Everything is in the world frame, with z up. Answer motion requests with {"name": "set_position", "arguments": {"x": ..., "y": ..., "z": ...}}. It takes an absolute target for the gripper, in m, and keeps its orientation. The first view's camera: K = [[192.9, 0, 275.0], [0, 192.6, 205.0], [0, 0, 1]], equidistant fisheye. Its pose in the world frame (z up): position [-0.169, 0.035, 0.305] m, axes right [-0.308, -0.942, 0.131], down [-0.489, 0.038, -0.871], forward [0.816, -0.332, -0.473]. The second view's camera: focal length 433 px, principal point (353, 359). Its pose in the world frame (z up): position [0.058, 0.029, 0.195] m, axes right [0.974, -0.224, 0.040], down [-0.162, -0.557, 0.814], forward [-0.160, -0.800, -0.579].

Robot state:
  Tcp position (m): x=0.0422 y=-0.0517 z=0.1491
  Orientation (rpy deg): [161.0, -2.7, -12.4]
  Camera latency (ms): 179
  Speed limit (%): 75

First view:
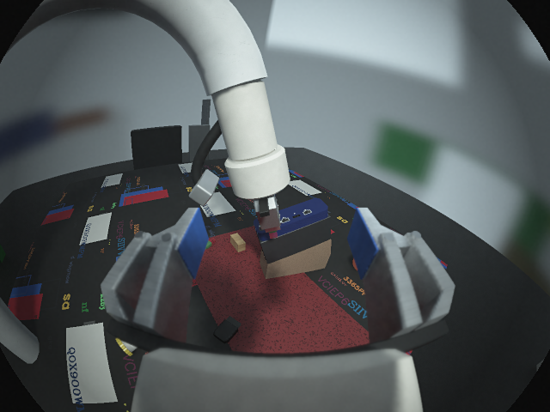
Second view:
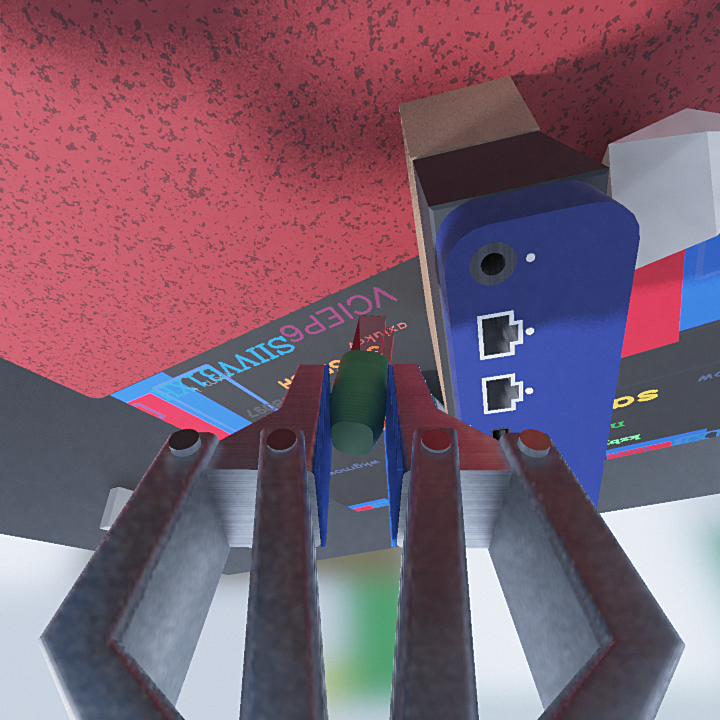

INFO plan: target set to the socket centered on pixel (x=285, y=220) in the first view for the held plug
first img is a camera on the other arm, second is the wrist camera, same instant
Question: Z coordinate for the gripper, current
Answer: 0.1491
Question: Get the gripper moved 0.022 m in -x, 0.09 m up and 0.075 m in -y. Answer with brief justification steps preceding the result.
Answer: Now at x=0.0422 y=-0.0517 z=0.1491
Move by x=-0.0220 y=-0.0750 z=0.0900
x: 0.0422 - 0.0220 = 0.0202
y: -0.0517 - 0.0750 = -0.1267
z: 0.1491 + 0.0900 = 0.2391
Answer: {"name": "set_position", "arguments": {"x": 0.0202, "y": -0.1267, "z": 0.2391}}
